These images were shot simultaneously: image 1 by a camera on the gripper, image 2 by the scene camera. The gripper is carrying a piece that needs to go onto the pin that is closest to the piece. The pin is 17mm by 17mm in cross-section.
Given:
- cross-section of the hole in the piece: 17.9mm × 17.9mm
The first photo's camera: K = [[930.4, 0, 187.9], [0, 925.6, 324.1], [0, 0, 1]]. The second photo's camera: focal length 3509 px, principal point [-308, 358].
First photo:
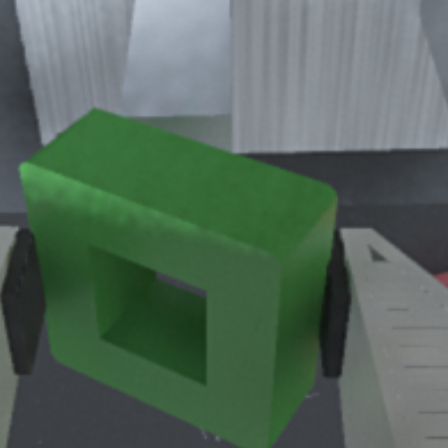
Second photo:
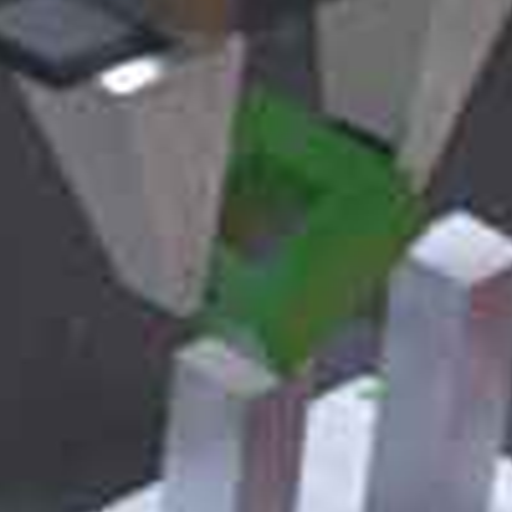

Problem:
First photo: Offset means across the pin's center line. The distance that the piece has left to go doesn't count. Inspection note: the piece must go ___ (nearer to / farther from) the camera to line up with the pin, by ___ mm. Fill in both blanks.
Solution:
Nearer to, 1 mm
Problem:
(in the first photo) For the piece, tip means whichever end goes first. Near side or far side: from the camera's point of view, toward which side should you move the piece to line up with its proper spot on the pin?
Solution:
Near side
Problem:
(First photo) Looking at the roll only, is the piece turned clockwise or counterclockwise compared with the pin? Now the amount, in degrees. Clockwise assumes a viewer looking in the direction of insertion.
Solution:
Clockwise, 1.8°
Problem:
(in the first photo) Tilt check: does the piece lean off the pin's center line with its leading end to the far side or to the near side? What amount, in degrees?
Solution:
Near side, 1.1°
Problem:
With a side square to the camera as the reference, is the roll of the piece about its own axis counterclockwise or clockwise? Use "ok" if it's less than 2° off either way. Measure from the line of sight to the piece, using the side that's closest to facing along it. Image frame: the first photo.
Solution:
Counterclockwise
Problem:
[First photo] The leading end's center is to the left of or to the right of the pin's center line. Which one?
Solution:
Right
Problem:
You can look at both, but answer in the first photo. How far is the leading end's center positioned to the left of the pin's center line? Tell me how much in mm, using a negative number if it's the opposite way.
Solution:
-5
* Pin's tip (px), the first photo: [178, 162]
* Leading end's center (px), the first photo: [206, 252]
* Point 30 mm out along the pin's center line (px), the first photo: [170, 293]
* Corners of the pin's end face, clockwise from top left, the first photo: [118, 117], [231, 114], [232, 203], [129, 206]
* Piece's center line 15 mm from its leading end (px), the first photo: [149, 316]
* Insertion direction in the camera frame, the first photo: [0.03, -0.71, 0.70]
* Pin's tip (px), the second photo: [244, 359]
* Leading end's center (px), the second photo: [281, 256]
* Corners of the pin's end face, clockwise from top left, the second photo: [174, 354], [244, 320], [315, 363], [245, 399]
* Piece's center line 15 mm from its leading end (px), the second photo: [255, 205]
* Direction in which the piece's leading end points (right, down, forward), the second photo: [0.41, 0.55, 0.73]
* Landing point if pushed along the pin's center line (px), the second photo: [270, 353]
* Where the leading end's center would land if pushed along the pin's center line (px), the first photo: [208, 170]
